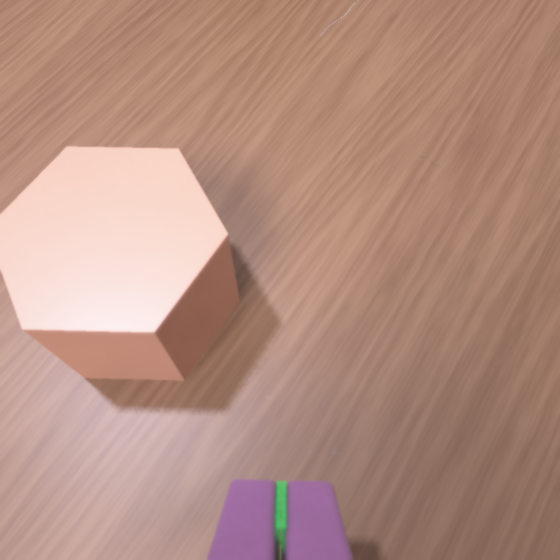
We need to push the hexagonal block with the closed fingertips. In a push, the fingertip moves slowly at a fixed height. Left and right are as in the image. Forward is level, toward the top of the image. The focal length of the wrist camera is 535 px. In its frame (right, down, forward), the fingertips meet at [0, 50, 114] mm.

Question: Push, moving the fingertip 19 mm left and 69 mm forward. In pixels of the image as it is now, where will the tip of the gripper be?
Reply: [209, 233]

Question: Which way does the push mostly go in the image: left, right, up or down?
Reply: up

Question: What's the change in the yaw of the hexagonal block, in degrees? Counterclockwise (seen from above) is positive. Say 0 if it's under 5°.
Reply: 27
